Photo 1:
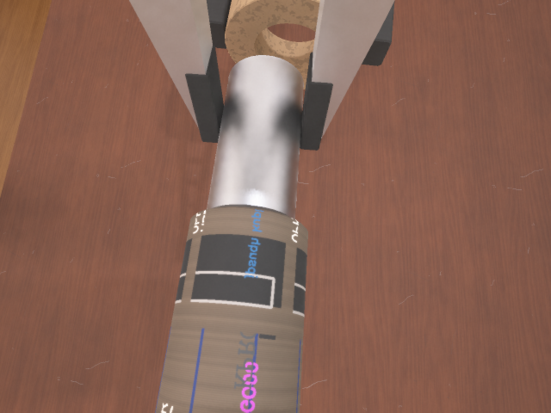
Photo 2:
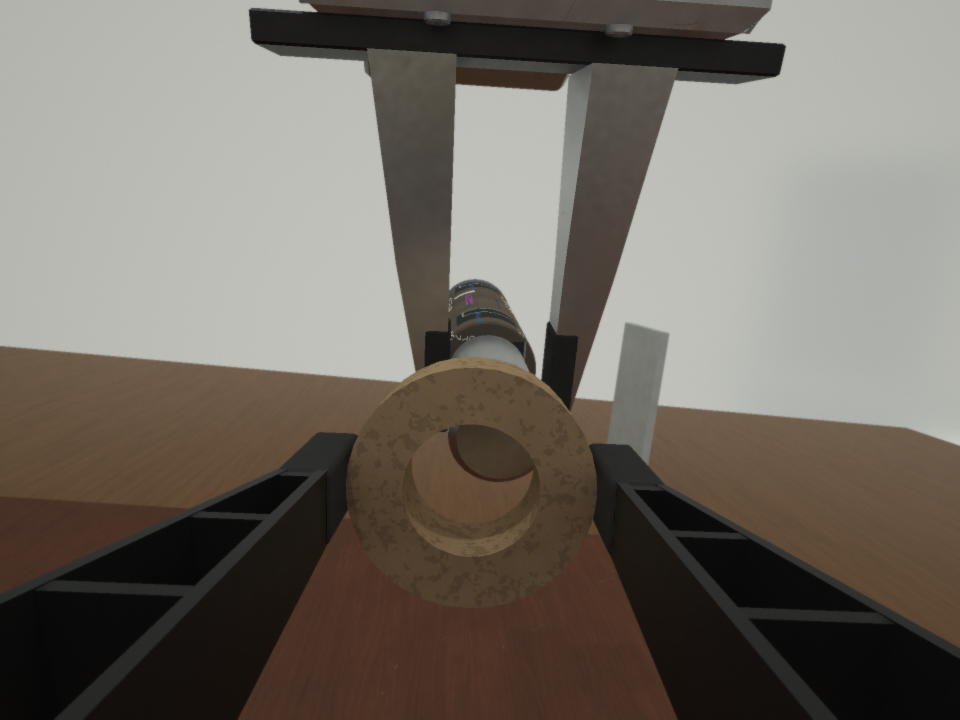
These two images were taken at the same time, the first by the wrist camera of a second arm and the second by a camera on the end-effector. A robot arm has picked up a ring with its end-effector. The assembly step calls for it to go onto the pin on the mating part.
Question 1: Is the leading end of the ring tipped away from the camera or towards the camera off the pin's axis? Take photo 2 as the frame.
away

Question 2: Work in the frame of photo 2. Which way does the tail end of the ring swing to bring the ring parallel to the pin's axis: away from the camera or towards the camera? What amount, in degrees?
9° away

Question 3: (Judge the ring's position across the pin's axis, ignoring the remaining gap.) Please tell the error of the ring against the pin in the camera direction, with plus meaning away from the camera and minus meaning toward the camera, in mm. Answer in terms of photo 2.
-1.1 mm

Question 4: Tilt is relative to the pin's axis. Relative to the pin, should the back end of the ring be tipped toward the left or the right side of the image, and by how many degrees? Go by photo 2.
Toward the right side, 2 degrees

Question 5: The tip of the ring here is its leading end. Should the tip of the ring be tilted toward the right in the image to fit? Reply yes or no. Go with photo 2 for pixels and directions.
no
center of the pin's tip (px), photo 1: [266, 79]
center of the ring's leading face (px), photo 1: [290, 51]
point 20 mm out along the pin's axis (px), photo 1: [271, 35]
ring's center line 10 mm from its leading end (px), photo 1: [294, 27]
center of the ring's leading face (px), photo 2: [472, 465]
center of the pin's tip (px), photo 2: [501, 438]
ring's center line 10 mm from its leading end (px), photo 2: [471, 482]
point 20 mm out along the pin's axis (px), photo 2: [509, 480]
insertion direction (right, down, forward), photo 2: [-0.05, -0.29, 0.96]
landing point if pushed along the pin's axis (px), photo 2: [470, 439]
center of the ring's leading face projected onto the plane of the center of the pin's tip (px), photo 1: [288, 81]
